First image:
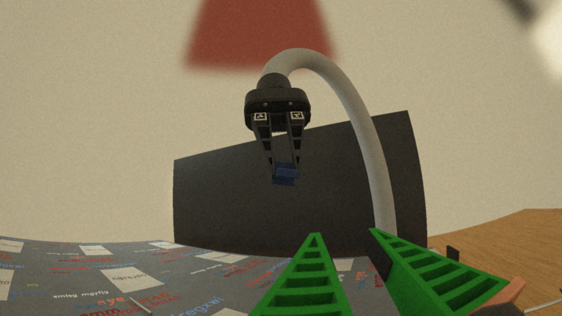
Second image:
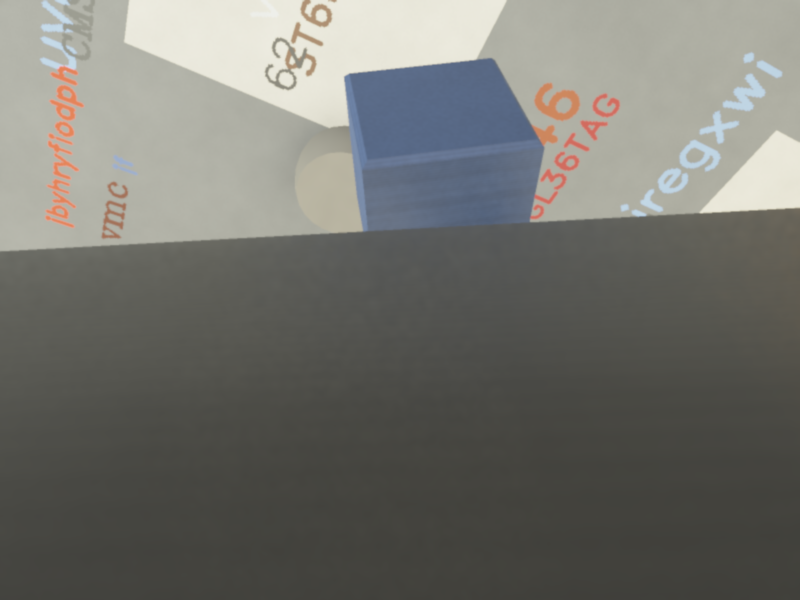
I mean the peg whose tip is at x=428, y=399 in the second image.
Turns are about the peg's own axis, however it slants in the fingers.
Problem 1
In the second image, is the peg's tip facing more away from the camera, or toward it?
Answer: Away

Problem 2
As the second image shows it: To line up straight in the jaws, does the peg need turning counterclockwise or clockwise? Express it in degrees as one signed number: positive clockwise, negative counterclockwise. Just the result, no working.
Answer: 9.2

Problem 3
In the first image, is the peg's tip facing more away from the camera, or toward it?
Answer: Toward
